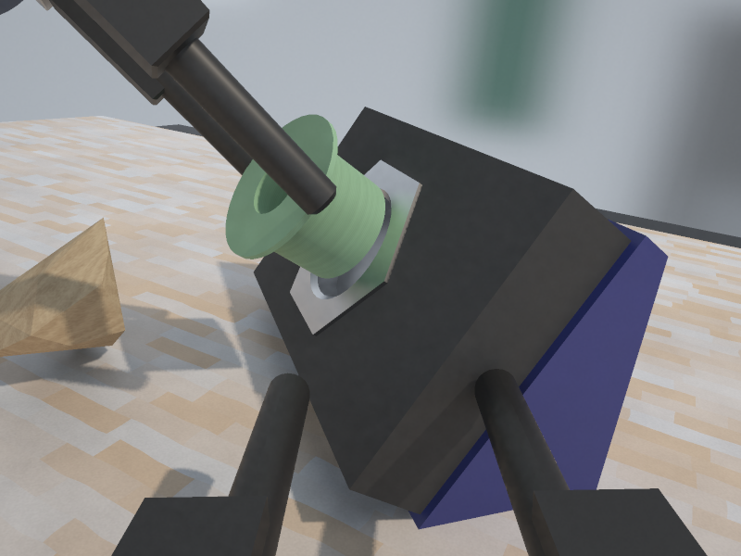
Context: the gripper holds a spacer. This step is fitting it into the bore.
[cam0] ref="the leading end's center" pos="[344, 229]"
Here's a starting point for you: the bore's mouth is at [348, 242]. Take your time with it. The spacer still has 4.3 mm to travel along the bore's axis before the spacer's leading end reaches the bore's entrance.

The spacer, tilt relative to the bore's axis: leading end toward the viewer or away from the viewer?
away
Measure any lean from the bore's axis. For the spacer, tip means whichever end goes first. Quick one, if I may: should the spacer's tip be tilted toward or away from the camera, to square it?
Toward
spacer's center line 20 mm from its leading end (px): [303, 202]
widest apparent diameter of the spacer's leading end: 108 px
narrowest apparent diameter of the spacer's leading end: 61 px
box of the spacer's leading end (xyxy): [307, 181, 385, 278]
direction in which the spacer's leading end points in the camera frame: [0.66, 0.41, 0.63]
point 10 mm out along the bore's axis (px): [327, 229]
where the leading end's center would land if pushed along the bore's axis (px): [353, 234]
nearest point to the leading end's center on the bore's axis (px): [339, 237]
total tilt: 9°
